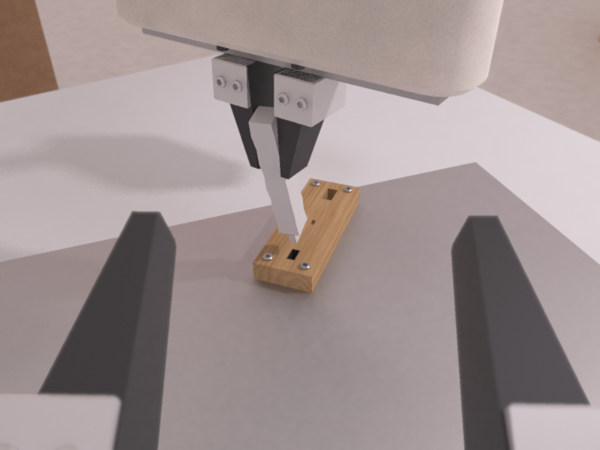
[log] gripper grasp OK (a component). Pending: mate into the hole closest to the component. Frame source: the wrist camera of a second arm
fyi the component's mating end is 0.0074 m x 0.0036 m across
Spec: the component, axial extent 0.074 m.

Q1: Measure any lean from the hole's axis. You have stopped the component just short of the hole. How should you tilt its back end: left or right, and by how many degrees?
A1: Right, 9°
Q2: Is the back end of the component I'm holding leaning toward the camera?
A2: Yes.
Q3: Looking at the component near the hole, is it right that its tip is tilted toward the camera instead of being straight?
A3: No
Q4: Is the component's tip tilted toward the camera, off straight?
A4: No.
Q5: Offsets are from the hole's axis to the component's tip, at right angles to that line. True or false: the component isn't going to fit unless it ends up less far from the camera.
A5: True
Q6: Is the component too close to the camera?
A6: No.
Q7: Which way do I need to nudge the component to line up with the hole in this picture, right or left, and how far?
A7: Left, 1.5 mm
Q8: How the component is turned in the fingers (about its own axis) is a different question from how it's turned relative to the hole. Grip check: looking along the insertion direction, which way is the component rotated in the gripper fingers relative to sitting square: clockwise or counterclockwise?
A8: Counterclockwise
